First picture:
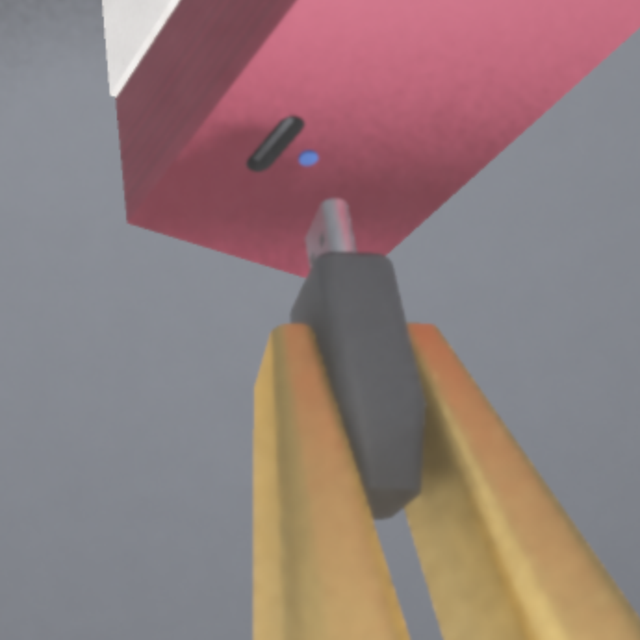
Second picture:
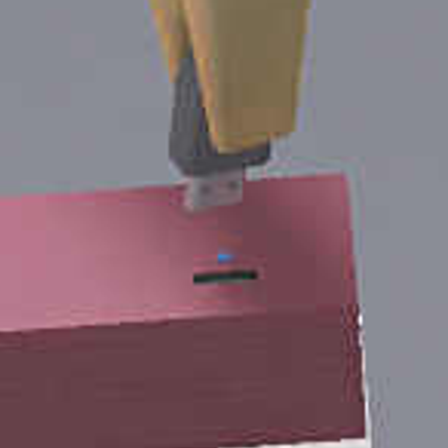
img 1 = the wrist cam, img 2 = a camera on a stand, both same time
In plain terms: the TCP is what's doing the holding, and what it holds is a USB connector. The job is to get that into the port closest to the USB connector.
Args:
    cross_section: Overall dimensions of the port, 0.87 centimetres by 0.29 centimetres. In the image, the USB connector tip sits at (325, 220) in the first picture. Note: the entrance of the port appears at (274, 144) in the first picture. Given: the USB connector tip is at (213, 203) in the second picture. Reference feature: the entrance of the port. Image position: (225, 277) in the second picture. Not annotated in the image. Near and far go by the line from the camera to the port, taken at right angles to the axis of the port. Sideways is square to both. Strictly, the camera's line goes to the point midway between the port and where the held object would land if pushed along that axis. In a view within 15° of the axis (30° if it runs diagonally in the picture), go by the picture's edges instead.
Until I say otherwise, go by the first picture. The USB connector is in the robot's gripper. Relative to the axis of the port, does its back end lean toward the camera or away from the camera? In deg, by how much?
Away, 8°
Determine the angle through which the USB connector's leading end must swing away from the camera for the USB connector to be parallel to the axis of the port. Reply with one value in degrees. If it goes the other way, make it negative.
+8
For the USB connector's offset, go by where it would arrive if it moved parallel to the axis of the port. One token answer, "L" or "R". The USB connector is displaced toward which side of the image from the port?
R
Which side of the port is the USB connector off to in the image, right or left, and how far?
Right, 2 mm
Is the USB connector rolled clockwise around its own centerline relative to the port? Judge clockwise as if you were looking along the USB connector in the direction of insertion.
No
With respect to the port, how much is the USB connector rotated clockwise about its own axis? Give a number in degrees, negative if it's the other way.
-25
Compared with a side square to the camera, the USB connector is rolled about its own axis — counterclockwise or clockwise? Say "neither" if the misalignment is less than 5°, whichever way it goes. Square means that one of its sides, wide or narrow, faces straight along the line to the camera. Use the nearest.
Clockwise
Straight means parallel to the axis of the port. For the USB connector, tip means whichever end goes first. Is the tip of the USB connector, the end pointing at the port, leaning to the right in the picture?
Yes
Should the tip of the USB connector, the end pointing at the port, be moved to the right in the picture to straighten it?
No
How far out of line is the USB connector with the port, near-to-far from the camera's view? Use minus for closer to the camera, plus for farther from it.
+2 mm
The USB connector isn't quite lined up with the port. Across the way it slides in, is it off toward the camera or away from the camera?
away
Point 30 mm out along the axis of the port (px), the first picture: (355, 406)
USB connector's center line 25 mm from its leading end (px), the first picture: (375, 496)
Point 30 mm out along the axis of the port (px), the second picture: (207, 89)
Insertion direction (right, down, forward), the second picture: [0.03, 0.81, 0.59]
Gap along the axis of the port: 10 mm
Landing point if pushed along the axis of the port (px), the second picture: (219, 265)
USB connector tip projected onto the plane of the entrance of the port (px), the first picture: (300, 147)
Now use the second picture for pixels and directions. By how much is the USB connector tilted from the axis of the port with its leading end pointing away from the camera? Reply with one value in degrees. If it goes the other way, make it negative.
0
